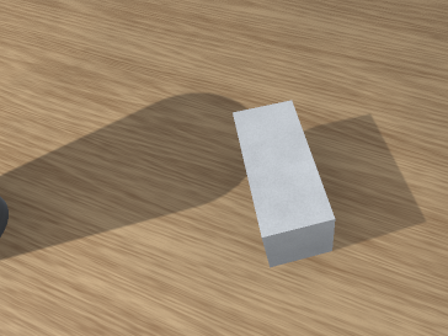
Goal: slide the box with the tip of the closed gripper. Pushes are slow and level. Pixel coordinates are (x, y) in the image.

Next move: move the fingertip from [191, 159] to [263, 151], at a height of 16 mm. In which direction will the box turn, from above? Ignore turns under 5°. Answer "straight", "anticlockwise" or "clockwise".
clockwise
